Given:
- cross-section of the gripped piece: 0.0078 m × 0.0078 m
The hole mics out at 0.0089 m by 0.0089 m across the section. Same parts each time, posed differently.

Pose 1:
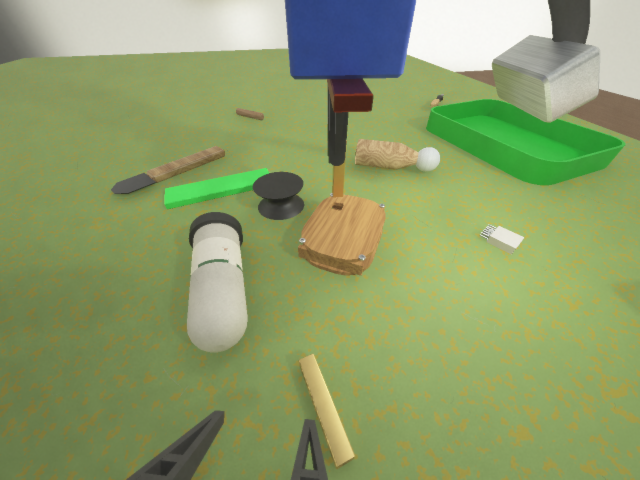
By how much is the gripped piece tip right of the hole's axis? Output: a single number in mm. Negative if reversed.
+0.1
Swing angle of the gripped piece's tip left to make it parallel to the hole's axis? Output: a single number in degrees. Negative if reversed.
0
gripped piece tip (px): (337, 194)
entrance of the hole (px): (336, 205)
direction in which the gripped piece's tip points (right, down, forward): [0.01, 0.72, 0.69]
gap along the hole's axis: 9.6 mm

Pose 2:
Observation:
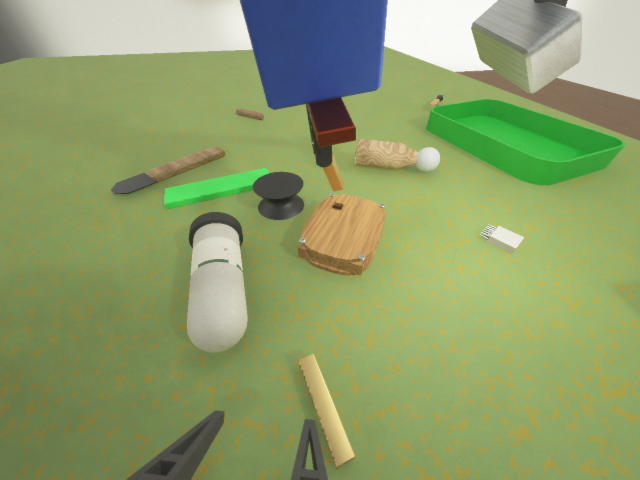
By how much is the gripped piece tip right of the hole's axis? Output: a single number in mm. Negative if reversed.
+0.7
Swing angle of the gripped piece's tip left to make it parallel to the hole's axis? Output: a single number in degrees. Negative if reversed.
+20
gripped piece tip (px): (338, 187)
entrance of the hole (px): (336, 205)
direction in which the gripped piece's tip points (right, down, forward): [0.35, 0.57, 0.75]
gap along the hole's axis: 13.4 mm

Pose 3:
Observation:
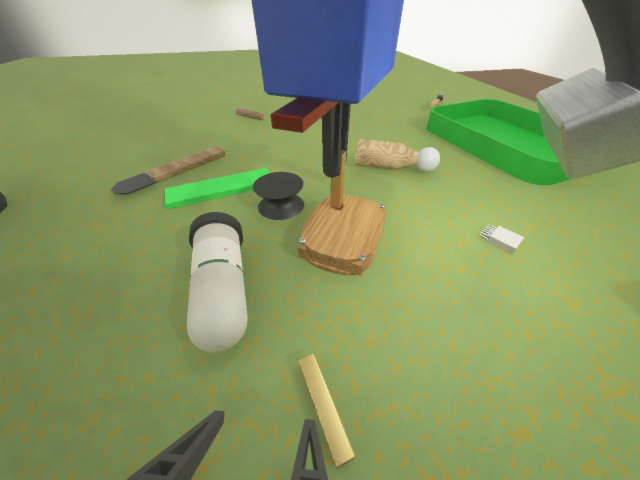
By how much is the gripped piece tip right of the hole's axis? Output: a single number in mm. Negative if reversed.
-0.4
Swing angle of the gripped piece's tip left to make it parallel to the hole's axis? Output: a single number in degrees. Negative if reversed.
0
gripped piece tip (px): (336, 204)
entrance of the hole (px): (336, 205)
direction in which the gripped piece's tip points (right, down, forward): [0.00, 0.71, 0.70]
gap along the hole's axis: 1.1 mm
